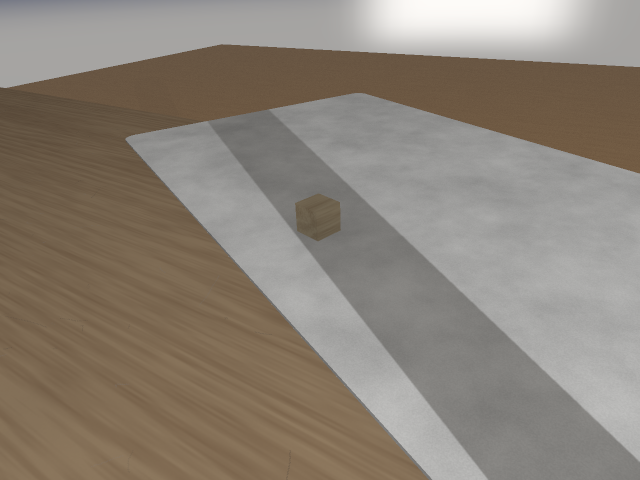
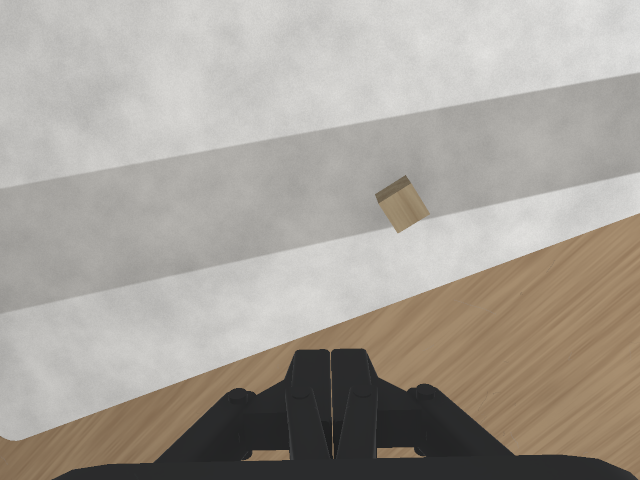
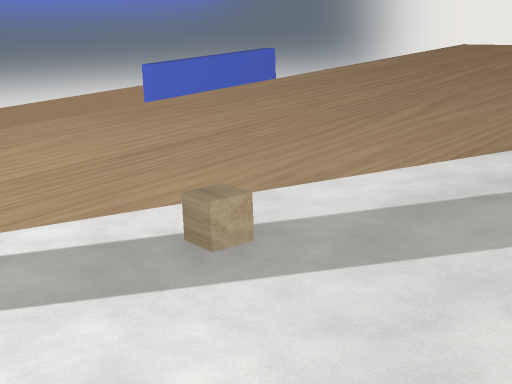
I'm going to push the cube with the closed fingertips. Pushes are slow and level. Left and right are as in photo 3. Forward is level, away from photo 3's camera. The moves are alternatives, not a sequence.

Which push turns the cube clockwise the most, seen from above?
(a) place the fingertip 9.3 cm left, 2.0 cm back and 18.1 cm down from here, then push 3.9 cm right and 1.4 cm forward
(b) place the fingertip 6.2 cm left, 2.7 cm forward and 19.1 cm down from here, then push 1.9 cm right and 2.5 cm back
(b)
